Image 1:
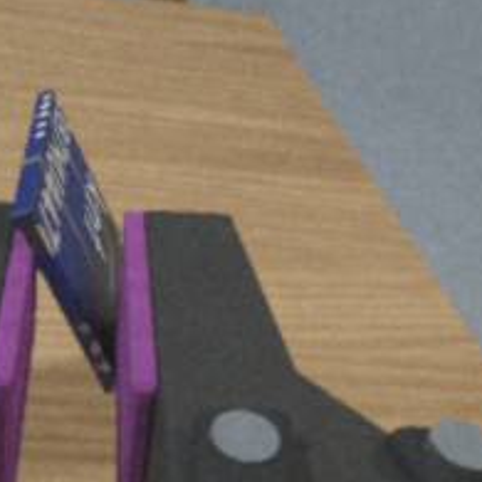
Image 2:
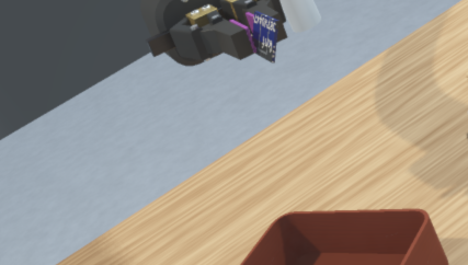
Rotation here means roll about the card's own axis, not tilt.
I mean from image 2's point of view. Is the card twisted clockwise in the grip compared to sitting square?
yes

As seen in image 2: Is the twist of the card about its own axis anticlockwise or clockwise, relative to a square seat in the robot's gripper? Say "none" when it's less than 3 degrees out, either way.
clockwise

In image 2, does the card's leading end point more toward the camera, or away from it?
toward

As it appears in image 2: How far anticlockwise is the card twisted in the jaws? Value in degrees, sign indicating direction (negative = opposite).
-26

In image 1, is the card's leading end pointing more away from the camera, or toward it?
away
